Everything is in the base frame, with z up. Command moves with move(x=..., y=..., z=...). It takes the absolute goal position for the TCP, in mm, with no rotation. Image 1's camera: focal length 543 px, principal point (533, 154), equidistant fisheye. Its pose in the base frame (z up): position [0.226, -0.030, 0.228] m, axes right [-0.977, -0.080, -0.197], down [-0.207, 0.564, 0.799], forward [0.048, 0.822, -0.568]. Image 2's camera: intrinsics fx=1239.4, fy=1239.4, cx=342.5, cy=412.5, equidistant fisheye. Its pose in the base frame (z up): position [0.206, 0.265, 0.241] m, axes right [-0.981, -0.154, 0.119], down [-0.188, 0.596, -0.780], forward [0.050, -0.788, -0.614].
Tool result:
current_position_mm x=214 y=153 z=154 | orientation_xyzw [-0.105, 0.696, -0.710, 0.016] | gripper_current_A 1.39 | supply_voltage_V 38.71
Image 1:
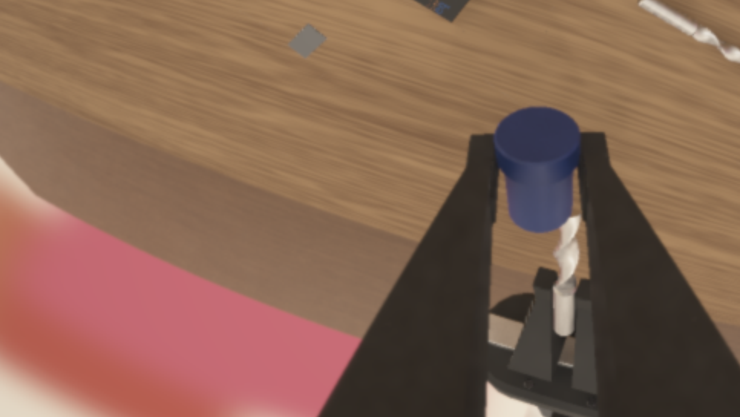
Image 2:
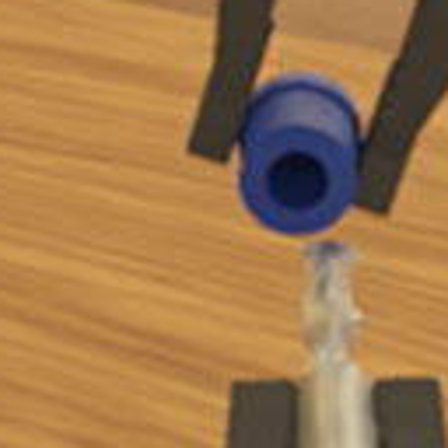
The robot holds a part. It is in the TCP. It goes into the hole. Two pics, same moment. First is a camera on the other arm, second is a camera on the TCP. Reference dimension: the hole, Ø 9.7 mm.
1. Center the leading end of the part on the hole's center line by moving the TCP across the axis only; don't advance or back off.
move(x=220, y=153, z=161)
